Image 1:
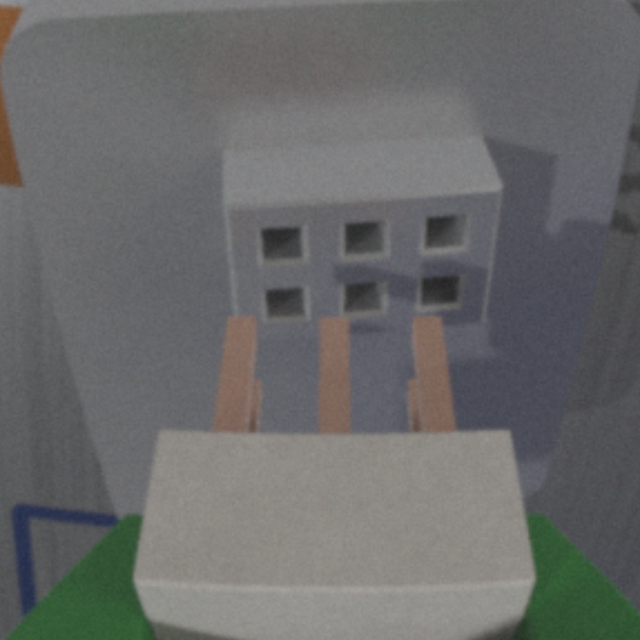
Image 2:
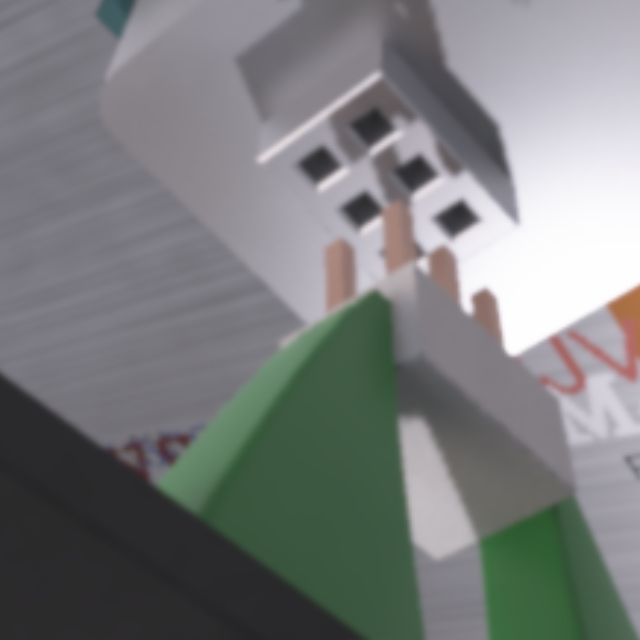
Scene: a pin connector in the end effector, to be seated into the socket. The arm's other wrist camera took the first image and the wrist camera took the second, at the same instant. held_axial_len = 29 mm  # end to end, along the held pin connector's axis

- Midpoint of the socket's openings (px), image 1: (364, 271)
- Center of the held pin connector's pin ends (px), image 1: (334, 358)
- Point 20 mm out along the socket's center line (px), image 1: (395, 428)
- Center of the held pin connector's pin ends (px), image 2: (412, 272)
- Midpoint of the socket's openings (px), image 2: (389, 194)
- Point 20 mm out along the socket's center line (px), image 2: (389, 293)
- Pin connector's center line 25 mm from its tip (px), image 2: (427, 437)
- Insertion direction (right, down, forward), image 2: [0.10, -0.56, 0.82]
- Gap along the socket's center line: 0.011 m
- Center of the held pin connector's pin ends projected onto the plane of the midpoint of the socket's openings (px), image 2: (411, 217)
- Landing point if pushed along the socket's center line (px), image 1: (322, 275)
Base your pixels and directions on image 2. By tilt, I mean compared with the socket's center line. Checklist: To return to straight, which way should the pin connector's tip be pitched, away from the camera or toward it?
The tip should be pitched 5° away from the camera.
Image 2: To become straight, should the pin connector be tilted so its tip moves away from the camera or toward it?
It should be tilted so its tip moves away from the camera.
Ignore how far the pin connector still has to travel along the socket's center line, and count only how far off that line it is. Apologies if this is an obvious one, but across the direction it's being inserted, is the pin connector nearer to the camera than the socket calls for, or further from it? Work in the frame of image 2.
further
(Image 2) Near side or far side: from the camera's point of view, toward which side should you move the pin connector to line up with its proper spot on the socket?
Near side
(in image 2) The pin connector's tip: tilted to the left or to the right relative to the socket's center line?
Left
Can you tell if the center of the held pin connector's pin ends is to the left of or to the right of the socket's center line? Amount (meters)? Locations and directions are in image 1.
Left, 0.004 m
